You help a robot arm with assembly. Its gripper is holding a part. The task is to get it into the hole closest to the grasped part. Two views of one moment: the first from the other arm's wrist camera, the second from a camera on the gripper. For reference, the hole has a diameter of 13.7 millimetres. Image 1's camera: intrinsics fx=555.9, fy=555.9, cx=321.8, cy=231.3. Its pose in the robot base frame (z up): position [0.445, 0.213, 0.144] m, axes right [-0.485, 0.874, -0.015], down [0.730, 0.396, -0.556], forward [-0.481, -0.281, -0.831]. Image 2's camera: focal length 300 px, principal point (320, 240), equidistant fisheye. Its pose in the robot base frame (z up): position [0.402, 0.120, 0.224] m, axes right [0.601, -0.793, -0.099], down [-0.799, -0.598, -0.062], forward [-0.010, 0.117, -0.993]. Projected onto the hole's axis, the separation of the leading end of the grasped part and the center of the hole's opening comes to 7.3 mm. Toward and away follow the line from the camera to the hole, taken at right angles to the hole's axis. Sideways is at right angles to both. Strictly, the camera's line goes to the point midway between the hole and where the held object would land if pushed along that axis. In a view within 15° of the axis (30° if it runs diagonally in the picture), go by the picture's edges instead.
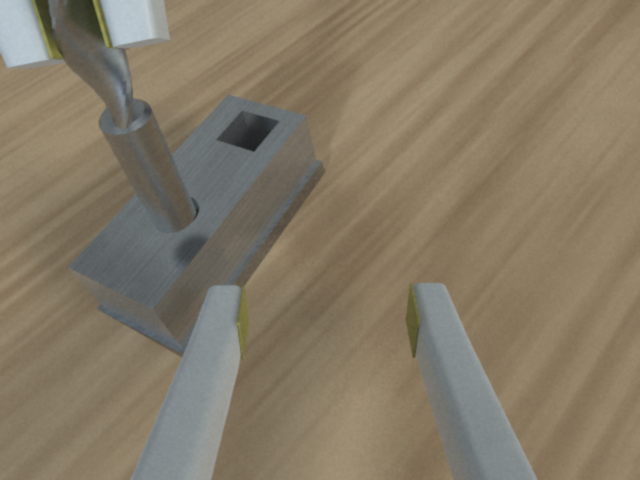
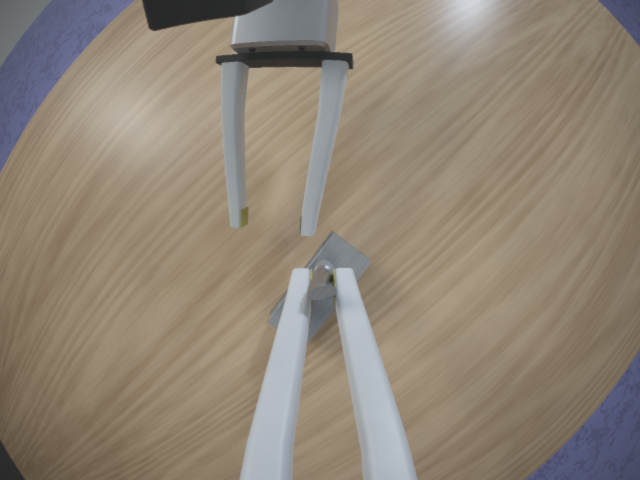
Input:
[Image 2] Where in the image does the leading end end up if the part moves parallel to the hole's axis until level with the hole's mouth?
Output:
(323, 267)
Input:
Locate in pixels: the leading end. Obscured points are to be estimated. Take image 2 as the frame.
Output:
(323, 268)
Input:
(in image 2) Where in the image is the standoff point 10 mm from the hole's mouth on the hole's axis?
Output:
(327, 281)
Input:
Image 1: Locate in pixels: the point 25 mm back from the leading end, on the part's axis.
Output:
(144, 155)
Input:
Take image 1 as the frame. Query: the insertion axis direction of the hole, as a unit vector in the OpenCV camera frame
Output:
[0.14, 0.61, 0.78]
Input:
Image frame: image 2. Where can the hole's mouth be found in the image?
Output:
(326, 279)
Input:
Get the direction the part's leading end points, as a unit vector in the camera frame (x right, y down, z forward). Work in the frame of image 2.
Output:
[0.02, -0.02, 1.00]
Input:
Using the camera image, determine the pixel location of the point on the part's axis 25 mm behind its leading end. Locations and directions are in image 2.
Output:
(323, 273)
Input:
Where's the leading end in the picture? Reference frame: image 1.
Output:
(175, 218)
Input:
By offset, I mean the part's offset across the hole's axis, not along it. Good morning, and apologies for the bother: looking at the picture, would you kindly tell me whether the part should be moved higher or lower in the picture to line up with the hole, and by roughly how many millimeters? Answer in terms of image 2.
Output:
Lower, by 9.1 mm
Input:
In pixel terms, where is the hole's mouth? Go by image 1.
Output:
(177, 212)
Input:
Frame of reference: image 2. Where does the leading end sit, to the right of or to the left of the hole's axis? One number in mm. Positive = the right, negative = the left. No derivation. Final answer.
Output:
-2.2
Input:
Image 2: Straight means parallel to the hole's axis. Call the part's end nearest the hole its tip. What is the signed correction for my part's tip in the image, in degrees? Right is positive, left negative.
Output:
-2°
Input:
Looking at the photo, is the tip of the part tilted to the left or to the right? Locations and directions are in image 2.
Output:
To the right.
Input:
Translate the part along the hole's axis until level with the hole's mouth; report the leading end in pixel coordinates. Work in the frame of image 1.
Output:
(184, 234)
